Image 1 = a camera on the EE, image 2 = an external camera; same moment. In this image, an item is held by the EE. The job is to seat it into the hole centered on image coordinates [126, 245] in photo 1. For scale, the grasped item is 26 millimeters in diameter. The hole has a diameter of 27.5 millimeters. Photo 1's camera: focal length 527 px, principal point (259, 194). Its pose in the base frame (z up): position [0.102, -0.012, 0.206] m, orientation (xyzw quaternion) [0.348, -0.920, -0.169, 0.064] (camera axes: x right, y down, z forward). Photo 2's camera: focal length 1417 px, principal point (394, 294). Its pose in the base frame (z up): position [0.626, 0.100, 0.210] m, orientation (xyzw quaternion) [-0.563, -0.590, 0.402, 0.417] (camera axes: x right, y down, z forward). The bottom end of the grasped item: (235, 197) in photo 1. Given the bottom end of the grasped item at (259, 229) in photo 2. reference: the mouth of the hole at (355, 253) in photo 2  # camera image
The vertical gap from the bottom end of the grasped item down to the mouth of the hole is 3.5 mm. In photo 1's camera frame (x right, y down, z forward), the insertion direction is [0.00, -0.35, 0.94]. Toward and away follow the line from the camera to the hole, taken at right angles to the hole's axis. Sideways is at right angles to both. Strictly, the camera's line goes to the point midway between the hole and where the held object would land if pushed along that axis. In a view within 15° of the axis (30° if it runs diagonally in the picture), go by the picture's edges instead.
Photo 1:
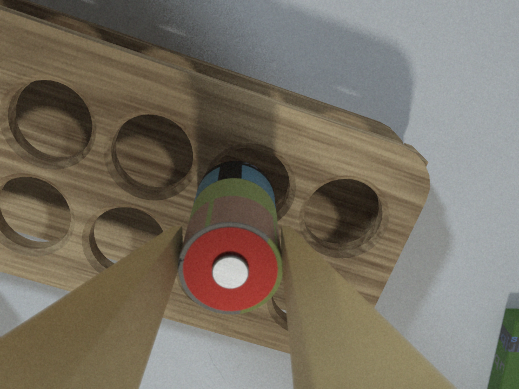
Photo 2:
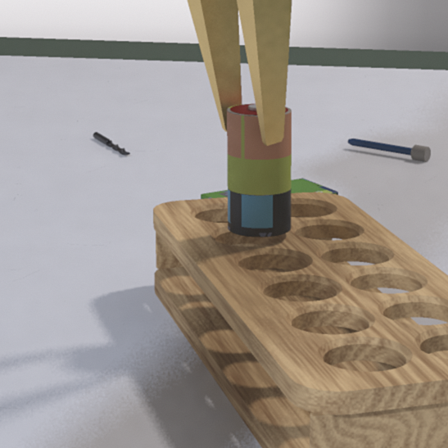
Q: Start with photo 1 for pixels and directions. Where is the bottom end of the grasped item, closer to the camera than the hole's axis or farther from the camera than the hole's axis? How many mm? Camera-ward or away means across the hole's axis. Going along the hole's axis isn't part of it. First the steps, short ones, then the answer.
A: Photo 1: leading end at (235, 197), hole at (126, 245)
Photo 2: leading end at (259, 229), hole at (355, 253)
Let g be the gap along the axis, d the offset away from photo 1's camera, and s the offset to the right in photo 1
s ≈ 29.8 mm
In photo 1 it looks -29.8 mm out along the axis: 0.49 g + 0.86 d - 0.14 s = -29.8
In photo 2 it looks 8.7 mm out along the axis: 0.95 g + 0.1 d + 0.29 s = 8.7
Solving: g = 3.4 mm, d = -31.7 mm
So: 31.7 mm closer
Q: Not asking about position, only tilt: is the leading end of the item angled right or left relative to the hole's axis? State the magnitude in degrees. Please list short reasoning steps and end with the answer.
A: Leading end at (235, 197)
50 mm back along its center line: (230, 270)
If it were straight, that would be at (226, 270)
The difference has a component of 3.3 px right
At about 4.03 px/mm, that's 3.3 / 4.03 = 0.8 mm
Its tail end leans asin(0.8 / 50) = 1° that way, so its leading end points left
So: 1° left
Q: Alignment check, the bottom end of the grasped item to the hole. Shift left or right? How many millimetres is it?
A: 29.8 mm left
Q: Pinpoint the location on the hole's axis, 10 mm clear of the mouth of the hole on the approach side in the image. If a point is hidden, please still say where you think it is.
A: (119, 258)
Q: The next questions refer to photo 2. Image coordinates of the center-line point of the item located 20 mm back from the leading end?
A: (259, 181)
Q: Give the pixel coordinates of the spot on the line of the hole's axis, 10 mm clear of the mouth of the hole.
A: (356, 229)
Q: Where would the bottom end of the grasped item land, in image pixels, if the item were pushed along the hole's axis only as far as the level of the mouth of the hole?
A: (259, 237)
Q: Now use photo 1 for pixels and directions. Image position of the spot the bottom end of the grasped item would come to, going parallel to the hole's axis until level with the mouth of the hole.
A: (236, 193)
